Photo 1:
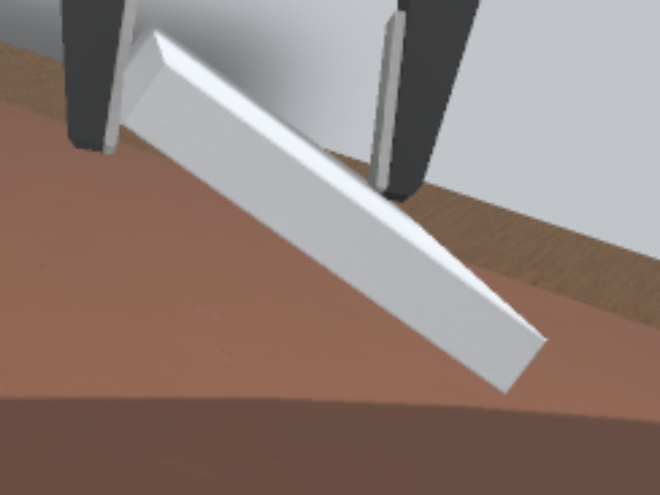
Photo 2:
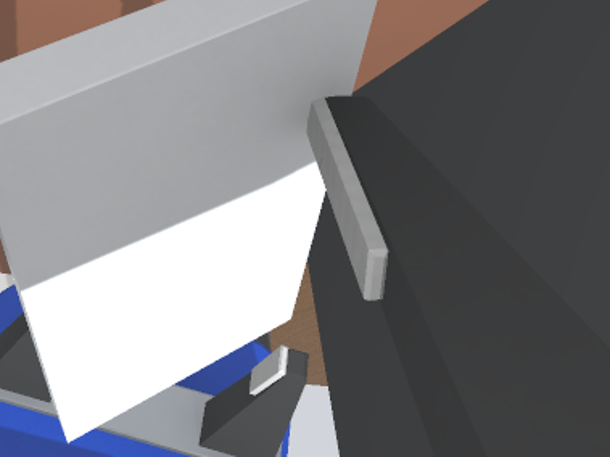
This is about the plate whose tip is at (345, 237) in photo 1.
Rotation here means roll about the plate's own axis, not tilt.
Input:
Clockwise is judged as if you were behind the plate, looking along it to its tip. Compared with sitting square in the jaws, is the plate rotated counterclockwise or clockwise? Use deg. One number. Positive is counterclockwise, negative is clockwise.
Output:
26.1
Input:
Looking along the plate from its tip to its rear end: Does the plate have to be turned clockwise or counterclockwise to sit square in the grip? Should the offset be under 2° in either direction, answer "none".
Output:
Counterclockwise
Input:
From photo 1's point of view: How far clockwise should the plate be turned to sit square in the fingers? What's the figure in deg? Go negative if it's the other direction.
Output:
-26.1
